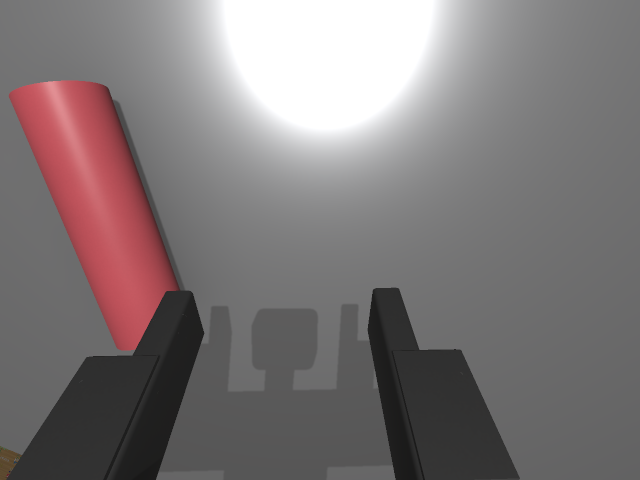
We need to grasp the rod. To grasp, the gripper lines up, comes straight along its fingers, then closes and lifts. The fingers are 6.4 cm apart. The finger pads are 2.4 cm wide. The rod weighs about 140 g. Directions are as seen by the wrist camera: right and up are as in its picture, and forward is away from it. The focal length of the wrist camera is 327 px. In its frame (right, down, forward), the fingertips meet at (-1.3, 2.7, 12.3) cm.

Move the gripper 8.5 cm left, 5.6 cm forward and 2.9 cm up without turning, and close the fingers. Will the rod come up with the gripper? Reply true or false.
true
